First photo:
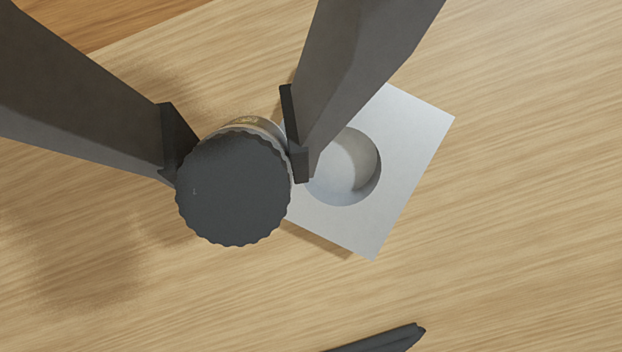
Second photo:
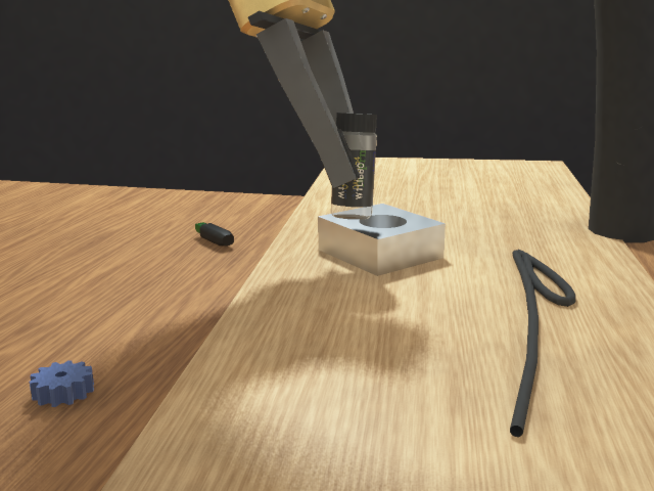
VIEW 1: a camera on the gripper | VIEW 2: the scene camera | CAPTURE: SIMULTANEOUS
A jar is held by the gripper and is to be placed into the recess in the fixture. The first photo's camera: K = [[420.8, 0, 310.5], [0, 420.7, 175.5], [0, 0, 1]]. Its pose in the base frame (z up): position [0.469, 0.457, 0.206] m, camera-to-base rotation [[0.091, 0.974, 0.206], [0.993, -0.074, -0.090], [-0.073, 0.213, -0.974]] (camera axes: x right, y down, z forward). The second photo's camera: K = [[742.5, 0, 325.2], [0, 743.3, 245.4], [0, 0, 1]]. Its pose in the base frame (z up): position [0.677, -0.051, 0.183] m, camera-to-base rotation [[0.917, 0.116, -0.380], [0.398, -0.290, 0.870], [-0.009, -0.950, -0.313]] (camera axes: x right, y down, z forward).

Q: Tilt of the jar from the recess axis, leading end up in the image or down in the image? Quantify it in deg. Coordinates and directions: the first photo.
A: 1 degree down
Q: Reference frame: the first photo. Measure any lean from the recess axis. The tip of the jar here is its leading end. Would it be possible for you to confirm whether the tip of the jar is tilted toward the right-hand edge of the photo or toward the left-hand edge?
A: It is tilted toward the left-hand edge.
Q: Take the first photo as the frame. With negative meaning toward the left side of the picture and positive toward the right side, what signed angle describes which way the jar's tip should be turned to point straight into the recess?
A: +8°
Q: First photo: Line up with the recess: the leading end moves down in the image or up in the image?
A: down
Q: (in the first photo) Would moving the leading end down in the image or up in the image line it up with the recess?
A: down
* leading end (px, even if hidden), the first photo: [252, 150]
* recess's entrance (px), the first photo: [340, 167]
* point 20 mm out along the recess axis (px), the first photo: [339, 176]
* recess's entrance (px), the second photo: [382, 221]
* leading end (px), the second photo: [351, 216]
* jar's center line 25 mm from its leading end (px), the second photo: [353, 181]
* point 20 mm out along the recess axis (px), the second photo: [383, 195]
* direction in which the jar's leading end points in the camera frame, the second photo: [-0.05, 0.98, 0.19]
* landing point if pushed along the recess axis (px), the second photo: [351, 232]
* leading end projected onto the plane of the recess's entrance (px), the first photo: [258, 146]
